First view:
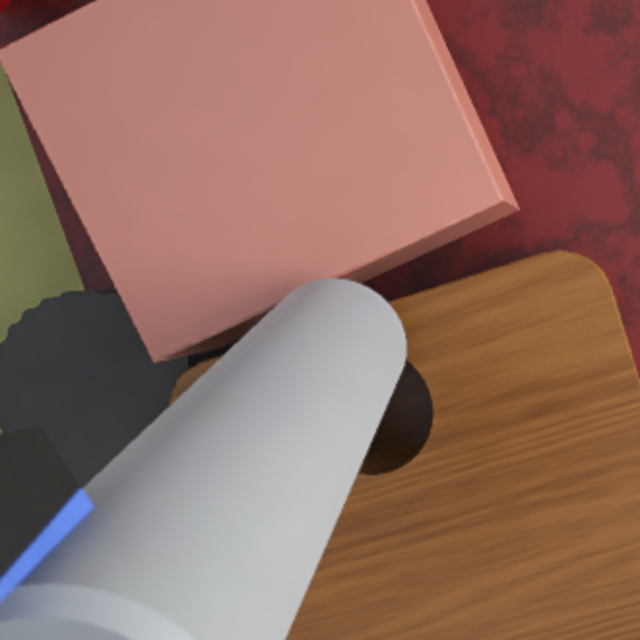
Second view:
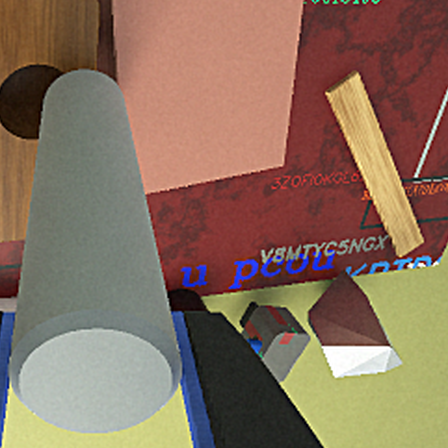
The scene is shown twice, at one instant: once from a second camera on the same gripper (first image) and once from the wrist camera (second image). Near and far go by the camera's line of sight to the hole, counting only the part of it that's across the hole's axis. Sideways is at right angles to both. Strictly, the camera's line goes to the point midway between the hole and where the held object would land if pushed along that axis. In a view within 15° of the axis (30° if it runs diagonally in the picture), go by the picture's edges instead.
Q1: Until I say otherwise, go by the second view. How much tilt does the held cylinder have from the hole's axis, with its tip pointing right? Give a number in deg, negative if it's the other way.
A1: 12.1
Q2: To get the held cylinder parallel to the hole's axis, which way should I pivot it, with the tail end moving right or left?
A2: Right
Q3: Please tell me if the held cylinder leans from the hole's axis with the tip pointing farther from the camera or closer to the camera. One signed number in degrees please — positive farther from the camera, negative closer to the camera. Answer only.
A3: 5.8
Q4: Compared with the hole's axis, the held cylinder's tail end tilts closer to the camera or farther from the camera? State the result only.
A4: Closer
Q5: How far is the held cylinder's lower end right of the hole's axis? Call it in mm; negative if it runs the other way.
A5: 14.6
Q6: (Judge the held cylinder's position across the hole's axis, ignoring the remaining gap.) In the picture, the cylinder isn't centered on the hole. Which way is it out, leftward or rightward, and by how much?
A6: Rightward, 14.6 mm
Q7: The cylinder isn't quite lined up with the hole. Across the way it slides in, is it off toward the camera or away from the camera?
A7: away
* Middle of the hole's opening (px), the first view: [368, 411]
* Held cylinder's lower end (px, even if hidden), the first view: [340, 341]
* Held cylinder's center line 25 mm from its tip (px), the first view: [311, 382]
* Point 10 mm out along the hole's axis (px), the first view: [355, 419]
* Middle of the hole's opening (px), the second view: [36, 103]
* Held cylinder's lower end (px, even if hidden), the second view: [84, 105]
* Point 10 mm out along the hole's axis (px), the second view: [41, 114]
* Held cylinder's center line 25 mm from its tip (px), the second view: [85, 137]
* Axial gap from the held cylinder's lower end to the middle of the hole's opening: 3.8 mm
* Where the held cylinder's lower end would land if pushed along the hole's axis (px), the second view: [81, 101]
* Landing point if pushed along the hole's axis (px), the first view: [345, 340]
